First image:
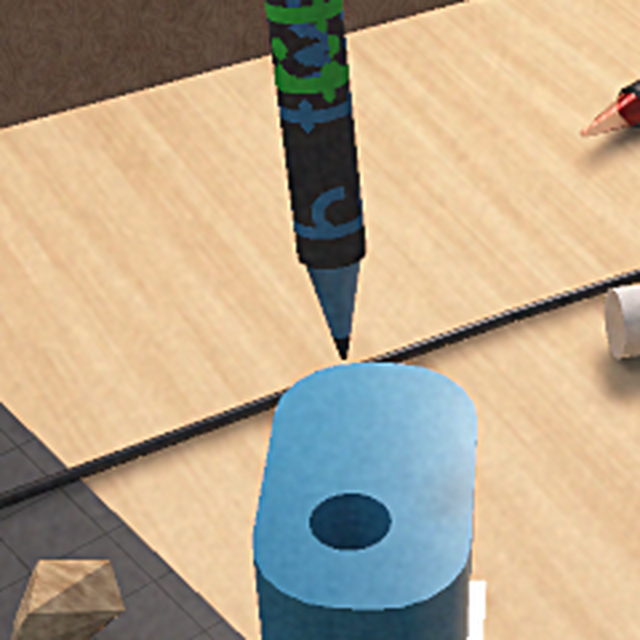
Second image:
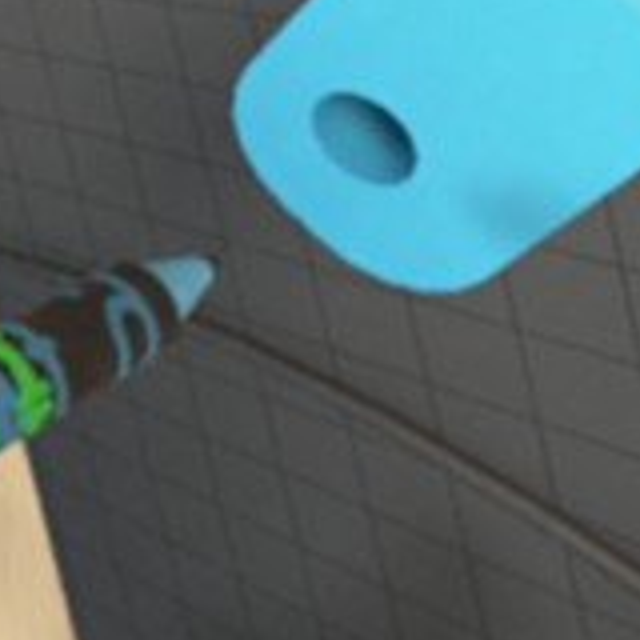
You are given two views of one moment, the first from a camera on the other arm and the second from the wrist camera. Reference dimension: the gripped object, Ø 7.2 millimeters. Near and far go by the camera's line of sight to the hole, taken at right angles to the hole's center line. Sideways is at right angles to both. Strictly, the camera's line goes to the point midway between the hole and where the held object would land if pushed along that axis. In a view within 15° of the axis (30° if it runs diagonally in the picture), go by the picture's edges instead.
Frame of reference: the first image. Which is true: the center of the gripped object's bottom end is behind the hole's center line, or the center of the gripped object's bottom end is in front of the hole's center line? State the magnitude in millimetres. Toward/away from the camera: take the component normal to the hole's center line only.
0.0 mm

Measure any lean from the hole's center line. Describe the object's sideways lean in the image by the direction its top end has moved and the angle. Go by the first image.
Left, 4°

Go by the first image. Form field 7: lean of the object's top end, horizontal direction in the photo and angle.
Left, 4°

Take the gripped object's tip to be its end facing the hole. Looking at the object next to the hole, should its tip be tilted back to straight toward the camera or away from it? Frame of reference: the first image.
Its tip should be tilted back away from the camera.

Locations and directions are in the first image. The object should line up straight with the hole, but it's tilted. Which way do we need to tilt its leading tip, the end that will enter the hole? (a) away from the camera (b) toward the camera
a
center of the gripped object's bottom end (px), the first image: (344, 358)
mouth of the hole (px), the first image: (350, 521)
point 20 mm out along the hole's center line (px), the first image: (345, 389)
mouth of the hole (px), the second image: (362, 138)
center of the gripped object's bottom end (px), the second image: (219, 258)
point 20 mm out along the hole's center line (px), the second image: (247, 236)
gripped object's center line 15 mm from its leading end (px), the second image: (119, 317)
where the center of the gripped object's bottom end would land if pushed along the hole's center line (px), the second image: (362, 138)
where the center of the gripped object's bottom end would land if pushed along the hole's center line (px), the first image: (349, 521)

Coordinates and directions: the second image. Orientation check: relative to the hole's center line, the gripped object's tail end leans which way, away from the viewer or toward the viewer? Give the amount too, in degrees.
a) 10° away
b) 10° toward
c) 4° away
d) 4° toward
b

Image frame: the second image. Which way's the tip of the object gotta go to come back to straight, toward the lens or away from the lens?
Toward

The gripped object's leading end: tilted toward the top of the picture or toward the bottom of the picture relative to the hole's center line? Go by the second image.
down
